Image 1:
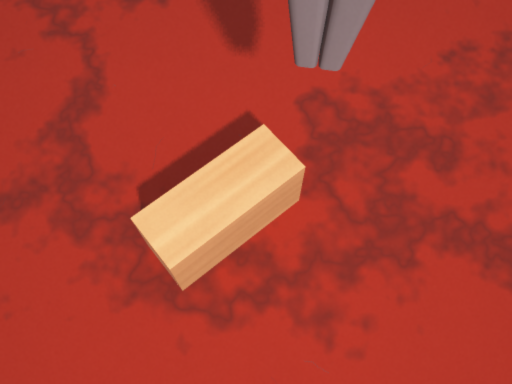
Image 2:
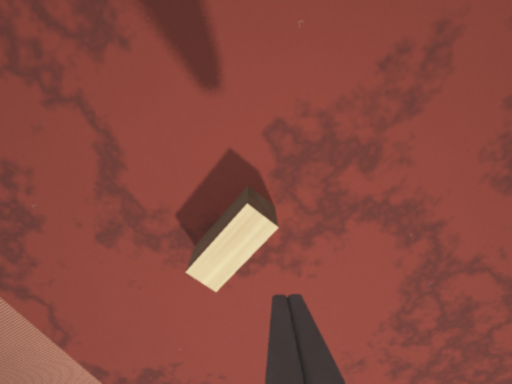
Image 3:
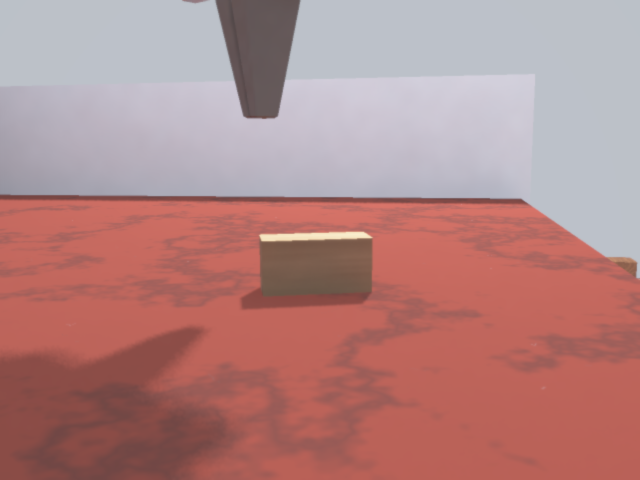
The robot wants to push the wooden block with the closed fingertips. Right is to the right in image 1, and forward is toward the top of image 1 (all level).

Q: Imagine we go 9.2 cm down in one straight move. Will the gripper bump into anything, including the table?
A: Yes.
